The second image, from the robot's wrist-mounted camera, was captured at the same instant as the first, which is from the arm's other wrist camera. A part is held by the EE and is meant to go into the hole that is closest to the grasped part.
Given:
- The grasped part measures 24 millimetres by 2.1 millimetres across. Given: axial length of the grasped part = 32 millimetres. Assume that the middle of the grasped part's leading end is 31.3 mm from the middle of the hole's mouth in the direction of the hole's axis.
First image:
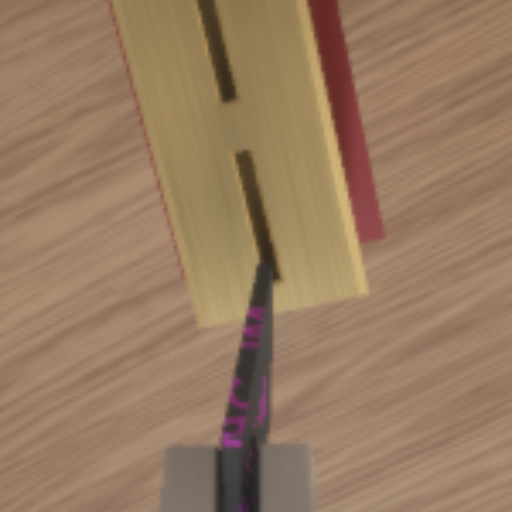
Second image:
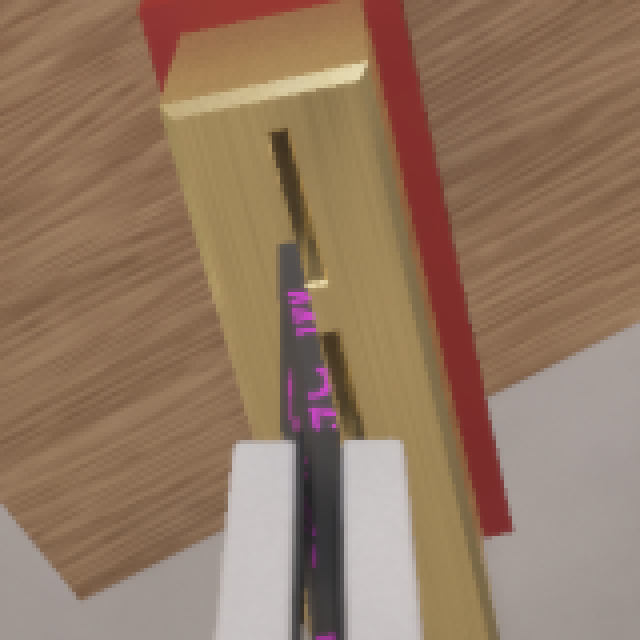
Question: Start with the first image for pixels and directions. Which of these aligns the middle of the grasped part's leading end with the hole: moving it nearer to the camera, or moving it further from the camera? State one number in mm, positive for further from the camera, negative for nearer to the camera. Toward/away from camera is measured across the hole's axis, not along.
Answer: -2
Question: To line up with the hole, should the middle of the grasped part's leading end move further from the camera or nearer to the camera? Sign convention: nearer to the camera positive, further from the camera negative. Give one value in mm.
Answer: 2
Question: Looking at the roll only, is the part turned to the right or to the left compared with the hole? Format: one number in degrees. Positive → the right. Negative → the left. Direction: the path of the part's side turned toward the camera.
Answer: 13
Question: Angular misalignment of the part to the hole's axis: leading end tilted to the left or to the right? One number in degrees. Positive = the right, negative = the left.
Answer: 8
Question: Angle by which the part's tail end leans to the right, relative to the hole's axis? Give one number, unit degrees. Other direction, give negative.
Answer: -8
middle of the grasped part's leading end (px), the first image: [264, 340]
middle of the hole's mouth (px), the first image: [257, 218]
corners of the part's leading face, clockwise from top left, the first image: [257, 262], [273, 263], [271, 414], [256, 412]
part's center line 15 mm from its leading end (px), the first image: [251, 416]
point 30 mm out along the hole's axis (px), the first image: [261, 324]
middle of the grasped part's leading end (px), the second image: [288, 334]
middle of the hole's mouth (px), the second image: [297, 210]
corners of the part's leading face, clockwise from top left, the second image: [278, 242], [296, 241], [297, 423], [280, 424]
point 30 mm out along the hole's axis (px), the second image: [292, 339]
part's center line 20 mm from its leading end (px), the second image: [309, 451]
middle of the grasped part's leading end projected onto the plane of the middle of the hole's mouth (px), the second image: [294, 200]
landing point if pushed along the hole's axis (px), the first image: [260, 227]
